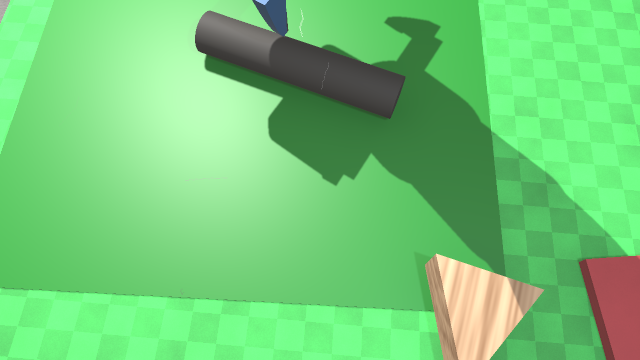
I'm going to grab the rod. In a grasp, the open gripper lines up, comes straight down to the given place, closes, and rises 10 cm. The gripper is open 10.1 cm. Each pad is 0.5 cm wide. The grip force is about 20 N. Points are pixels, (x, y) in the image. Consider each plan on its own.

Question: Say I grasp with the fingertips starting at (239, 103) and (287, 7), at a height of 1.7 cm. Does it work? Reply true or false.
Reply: true

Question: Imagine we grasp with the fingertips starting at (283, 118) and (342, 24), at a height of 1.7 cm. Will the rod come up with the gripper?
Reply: Yes

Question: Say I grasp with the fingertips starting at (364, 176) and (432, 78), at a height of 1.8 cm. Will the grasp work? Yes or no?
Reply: No
